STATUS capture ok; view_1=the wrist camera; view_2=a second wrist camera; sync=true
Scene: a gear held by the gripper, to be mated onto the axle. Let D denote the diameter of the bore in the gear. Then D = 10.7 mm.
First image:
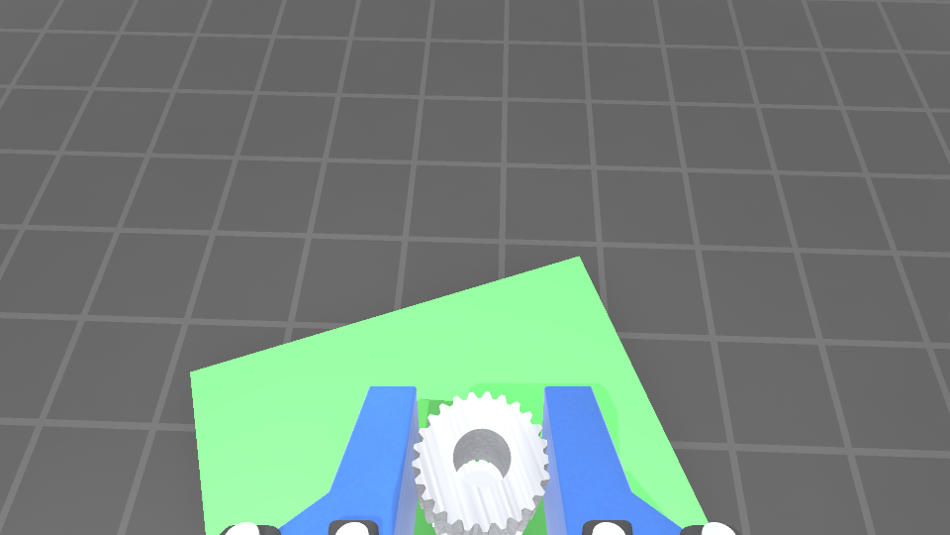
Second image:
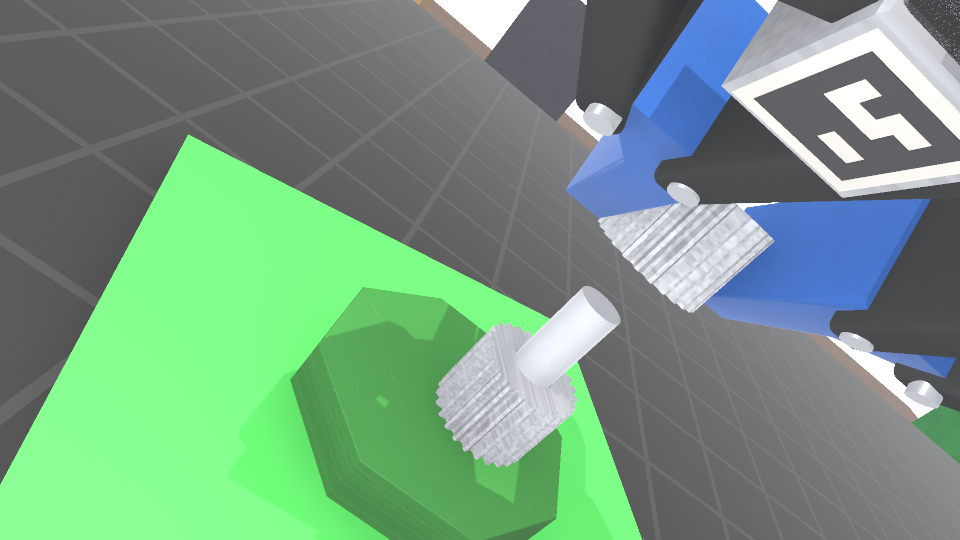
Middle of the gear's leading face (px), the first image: (478, 485)
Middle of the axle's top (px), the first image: (478, 494)
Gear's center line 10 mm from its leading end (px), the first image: (480, 471)
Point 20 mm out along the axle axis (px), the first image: (478, 478)
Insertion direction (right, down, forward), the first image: [0.00, 0.49, 0.87]
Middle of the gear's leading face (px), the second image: (645, 264)
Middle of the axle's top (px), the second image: (601, 304)
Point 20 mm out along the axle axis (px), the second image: (674, 237)
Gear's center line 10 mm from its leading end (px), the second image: (684, 227)
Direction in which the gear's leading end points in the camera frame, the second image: [-0.65, 0.69, 0.33]
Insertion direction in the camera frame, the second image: [-0.61, 0.67, 0.42]
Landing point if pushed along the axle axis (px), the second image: (601, 304)
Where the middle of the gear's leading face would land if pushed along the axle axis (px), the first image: (478, 494)
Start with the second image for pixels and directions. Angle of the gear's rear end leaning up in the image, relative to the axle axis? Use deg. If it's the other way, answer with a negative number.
+0.3
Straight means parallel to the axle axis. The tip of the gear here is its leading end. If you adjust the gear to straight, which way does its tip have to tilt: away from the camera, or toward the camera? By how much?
Away from the camera, 5.8 degrees
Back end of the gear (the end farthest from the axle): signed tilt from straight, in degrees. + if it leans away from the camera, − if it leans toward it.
5.8°
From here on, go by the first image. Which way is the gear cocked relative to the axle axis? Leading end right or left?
Left
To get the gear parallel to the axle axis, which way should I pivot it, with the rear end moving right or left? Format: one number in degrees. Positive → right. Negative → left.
-2.1
